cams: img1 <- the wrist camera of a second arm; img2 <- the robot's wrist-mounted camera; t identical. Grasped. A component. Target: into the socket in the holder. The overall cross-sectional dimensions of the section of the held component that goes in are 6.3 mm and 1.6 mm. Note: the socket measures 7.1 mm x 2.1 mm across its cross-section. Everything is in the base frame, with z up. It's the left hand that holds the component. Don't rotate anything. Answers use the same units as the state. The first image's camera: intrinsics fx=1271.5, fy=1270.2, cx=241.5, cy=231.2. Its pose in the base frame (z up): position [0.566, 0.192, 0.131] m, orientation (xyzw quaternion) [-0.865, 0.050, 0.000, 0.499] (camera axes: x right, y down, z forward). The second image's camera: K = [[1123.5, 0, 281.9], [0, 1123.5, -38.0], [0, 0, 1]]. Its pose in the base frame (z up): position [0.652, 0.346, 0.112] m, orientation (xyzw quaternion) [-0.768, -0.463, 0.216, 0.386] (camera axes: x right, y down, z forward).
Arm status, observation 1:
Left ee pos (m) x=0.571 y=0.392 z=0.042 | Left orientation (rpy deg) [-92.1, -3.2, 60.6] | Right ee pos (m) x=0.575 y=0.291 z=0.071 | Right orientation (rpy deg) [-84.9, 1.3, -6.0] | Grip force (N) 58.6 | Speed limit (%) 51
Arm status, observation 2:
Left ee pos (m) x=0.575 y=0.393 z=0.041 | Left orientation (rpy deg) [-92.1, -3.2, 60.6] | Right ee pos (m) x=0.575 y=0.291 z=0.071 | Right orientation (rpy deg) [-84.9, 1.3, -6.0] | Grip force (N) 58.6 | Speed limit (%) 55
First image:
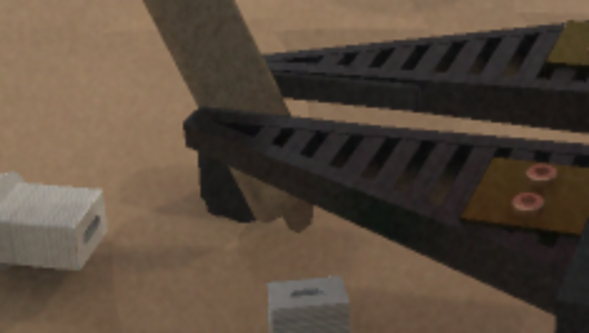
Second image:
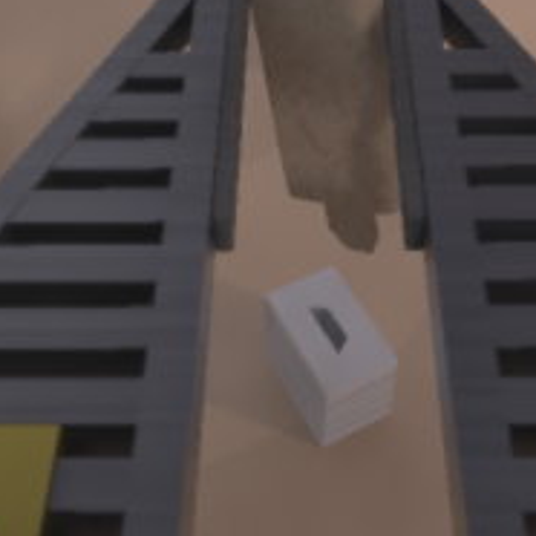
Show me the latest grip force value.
58.6 N

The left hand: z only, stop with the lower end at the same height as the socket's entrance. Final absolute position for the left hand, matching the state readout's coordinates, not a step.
x=0.575 y=0.393 z=0.029
